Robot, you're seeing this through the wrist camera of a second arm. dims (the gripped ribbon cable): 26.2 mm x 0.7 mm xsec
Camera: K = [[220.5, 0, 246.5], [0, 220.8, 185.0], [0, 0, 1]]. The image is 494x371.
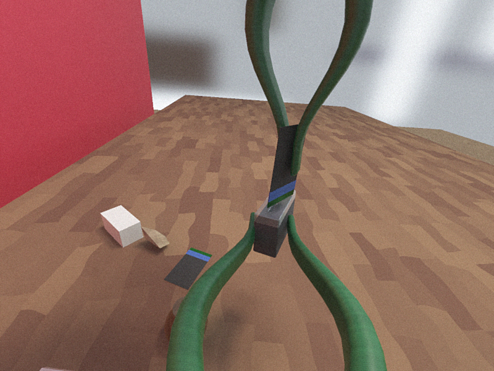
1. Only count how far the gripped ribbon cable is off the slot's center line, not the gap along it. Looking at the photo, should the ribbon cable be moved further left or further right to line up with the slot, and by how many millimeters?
Further left, 2 mm
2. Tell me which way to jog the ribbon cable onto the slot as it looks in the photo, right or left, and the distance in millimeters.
Left, 2 millimeters
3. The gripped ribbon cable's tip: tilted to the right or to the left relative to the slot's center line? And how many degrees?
Left, 5 degrees
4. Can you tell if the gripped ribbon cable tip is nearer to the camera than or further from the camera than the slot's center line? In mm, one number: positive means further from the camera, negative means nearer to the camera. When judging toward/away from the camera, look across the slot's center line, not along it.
0
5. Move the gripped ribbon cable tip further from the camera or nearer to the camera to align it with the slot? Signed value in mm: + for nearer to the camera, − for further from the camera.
0
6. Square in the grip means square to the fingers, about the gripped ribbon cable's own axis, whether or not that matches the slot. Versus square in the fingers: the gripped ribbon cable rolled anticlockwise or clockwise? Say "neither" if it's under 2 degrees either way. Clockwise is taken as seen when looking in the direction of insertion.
Clockwise
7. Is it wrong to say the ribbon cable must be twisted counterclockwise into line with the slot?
No
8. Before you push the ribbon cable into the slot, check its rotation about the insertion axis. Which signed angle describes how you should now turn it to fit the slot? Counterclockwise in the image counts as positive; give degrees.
+19°
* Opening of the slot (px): [277, 200]
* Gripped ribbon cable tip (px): [280, 200]
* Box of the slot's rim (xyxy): [268, 191, 284, 211]
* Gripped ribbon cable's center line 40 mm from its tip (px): [293, 134]
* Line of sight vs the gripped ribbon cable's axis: 60 degrees
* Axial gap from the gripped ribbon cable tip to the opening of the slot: 1 mm
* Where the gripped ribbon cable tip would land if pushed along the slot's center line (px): [280, 201]
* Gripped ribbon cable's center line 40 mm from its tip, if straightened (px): [287, 134]
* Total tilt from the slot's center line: 5 degrees
